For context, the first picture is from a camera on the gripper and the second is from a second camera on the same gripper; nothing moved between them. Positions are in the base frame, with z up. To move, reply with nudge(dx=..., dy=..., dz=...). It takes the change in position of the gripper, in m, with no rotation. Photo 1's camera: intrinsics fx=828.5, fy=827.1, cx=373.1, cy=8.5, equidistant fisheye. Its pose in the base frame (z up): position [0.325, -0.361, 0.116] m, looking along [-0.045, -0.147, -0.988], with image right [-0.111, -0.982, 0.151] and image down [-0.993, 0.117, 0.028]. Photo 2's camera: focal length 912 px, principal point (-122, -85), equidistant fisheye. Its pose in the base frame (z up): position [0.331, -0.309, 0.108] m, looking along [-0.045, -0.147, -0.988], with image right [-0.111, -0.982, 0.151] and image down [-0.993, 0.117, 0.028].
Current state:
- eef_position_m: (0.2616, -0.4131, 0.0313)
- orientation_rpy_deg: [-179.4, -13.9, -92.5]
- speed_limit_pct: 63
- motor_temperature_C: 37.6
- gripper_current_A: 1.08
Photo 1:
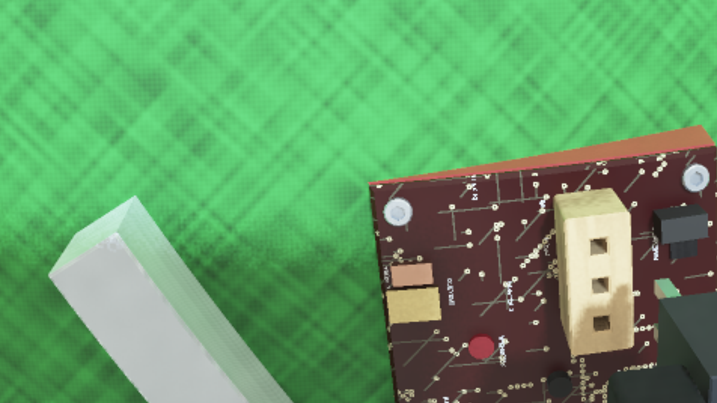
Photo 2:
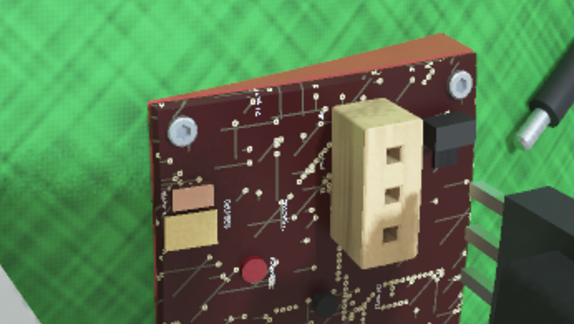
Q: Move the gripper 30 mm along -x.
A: nudge(dx=-0.0300, dy=0.0000, dz=0.0000)
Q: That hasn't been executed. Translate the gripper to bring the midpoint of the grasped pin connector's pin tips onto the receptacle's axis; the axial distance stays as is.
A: nudge(dx=0.0017, dy=0.0070, dz=-0.0017)
